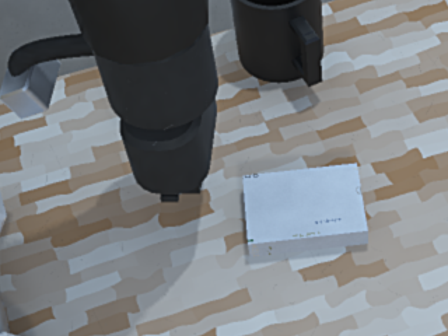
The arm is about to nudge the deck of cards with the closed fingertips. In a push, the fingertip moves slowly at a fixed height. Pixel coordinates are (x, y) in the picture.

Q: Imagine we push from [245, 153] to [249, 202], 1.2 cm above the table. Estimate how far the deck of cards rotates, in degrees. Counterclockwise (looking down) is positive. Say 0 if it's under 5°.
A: 29
